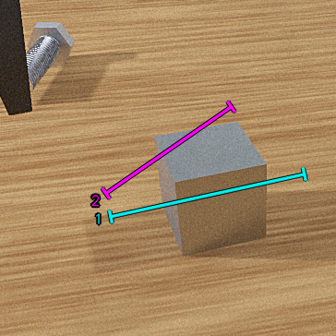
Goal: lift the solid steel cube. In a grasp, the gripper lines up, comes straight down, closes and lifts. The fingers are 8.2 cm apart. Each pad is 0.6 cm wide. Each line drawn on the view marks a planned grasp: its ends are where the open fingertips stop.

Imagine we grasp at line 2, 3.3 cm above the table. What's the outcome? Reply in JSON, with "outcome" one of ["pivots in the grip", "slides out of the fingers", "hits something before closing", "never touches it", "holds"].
{"outcome": "slides out of the fingers"}
